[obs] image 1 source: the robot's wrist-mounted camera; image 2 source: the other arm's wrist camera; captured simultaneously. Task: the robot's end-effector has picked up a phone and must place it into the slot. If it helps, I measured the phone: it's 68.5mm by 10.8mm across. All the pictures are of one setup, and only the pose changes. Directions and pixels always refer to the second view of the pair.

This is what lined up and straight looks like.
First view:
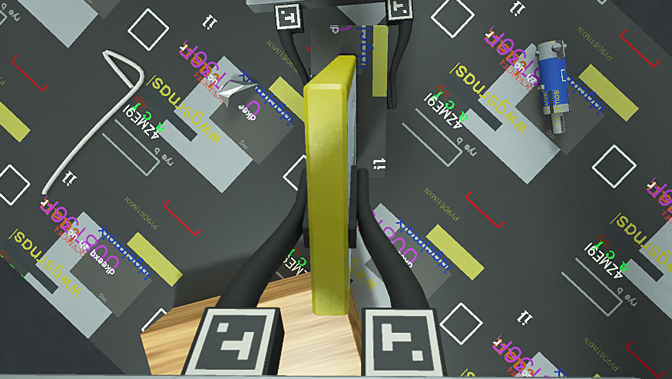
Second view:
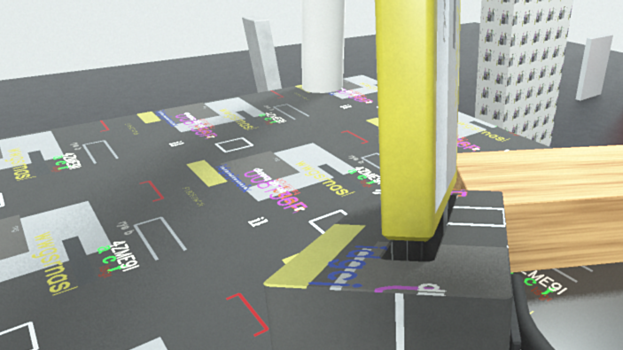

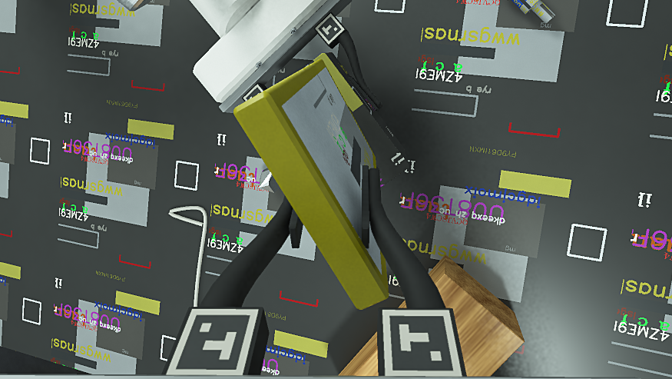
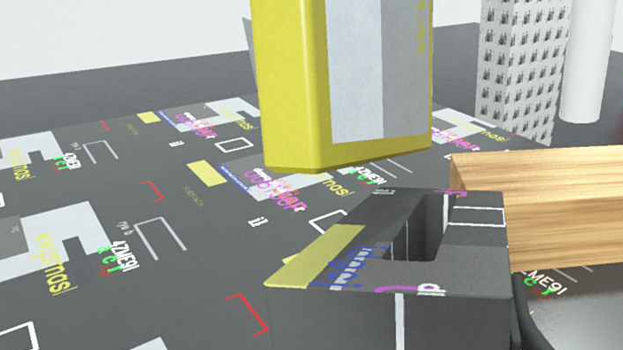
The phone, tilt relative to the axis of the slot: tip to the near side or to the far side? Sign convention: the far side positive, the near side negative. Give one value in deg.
-2
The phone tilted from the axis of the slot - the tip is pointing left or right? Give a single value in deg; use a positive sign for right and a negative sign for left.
0
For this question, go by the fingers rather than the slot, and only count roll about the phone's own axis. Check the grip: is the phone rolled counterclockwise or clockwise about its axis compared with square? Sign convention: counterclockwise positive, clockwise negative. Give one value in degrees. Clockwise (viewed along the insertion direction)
28
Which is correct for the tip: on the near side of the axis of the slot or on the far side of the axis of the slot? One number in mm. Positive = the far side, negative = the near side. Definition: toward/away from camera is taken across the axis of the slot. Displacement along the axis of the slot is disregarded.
-11.9
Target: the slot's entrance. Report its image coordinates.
(428, 218)
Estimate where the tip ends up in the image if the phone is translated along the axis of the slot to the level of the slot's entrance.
(373, 230)
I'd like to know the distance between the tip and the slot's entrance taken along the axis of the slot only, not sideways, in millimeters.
18.2

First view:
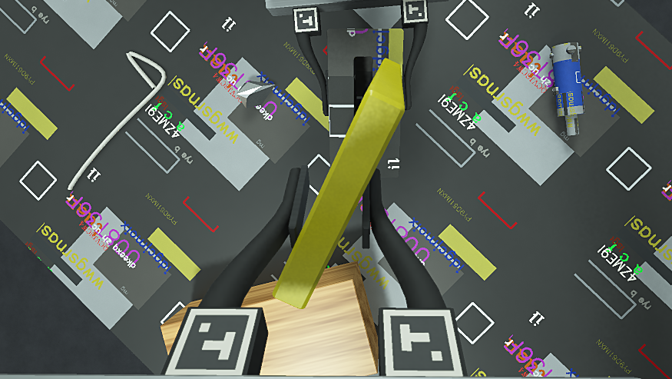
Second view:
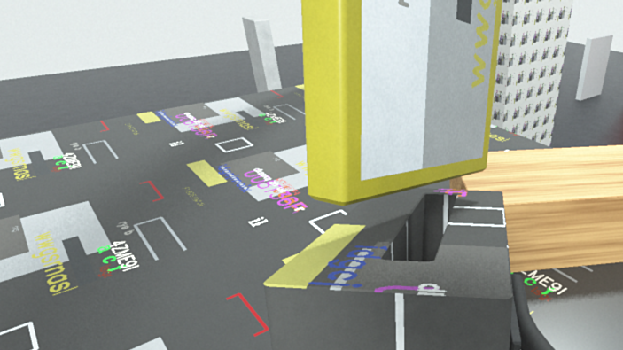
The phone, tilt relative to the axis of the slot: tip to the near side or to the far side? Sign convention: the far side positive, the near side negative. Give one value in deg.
0
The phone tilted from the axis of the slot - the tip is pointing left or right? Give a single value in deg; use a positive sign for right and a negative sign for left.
-3
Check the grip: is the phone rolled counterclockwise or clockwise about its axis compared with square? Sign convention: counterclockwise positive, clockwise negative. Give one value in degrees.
-25
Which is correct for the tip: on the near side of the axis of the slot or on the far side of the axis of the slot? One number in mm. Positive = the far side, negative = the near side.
-1.1
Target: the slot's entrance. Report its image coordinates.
(428, 218)
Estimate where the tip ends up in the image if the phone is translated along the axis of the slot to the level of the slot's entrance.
(415, 219)
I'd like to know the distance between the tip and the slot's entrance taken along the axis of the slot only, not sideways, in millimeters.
10.3

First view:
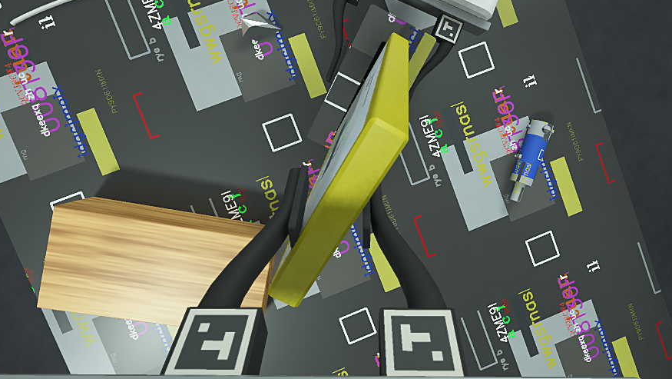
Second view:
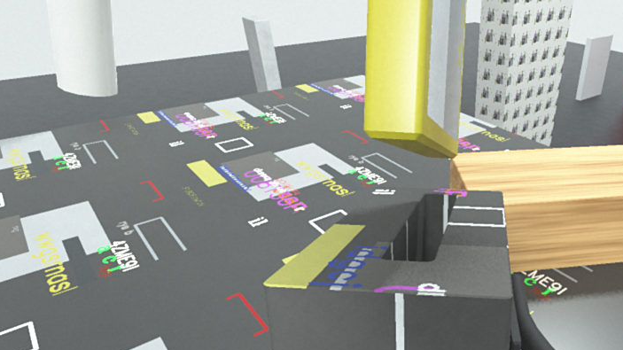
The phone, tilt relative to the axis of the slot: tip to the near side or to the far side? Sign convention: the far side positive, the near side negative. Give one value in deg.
-10
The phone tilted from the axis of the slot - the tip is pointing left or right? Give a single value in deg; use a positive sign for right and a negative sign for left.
-3
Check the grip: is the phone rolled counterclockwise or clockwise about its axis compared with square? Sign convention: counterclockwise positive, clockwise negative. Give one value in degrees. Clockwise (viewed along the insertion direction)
-28
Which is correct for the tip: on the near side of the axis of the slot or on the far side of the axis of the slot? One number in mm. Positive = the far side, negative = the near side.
-7.3
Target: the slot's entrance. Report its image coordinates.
(428, 218)
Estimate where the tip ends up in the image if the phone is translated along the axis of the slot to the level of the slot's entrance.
(423, 225)
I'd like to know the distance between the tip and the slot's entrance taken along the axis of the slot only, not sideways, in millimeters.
19.3

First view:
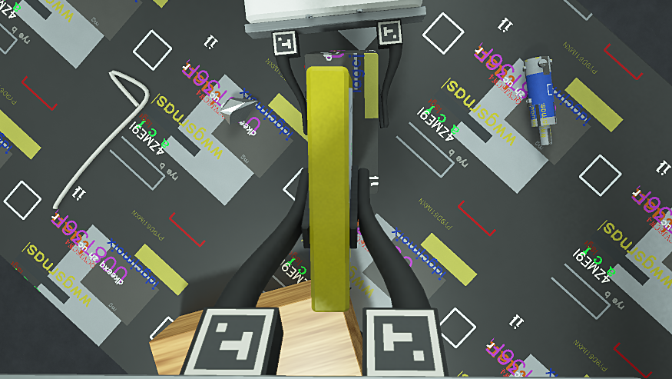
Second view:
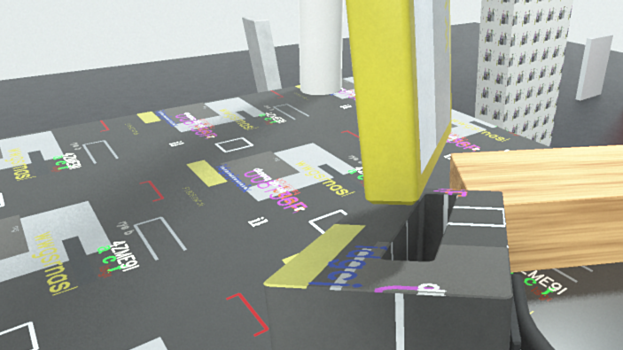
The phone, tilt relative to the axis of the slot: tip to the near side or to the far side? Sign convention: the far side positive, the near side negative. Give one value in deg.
7
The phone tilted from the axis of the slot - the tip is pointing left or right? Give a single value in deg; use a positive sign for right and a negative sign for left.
2
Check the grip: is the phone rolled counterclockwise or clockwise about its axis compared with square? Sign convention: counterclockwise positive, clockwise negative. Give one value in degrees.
0
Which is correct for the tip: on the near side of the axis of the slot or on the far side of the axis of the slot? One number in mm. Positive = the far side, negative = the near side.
-2.0
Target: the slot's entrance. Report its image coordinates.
(428, 218)
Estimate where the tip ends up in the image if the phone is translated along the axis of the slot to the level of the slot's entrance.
(419, 220)
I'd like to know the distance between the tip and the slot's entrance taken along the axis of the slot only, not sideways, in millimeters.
16.3

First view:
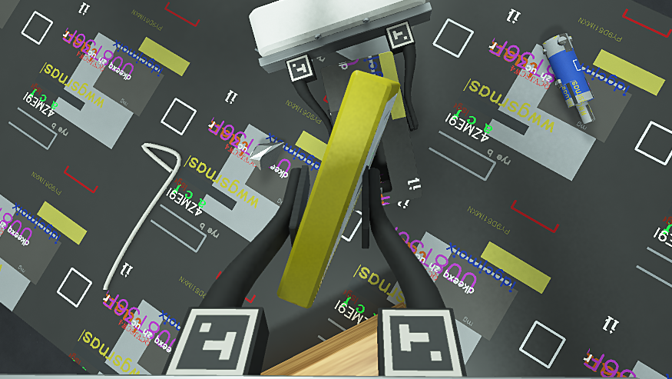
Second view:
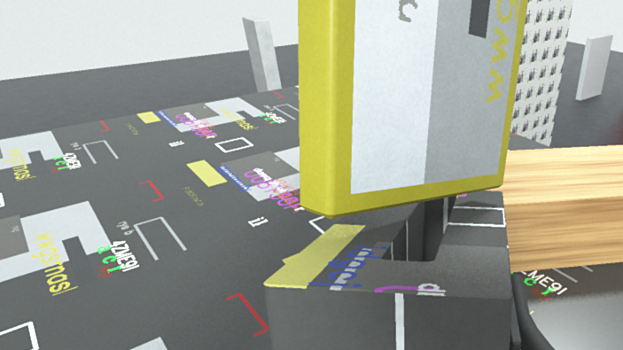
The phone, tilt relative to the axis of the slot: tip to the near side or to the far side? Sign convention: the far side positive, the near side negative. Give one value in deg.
1
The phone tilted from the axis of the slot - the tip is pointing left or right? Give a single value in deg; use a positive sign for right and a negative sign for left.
-4
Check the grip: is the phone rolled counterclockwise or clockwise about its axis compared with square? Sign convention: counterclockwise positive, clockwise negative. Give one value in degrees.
-20
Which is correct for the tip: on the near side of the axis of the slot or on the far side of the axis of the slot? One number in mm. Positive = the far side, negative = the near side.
-4.0
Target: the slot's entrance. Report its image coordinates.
(428, 218)
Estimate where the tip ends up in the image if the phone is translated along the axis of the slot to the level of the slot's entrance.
(420, 222)
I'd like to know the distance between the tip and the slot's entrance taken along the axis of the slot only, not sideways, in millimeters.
7.0
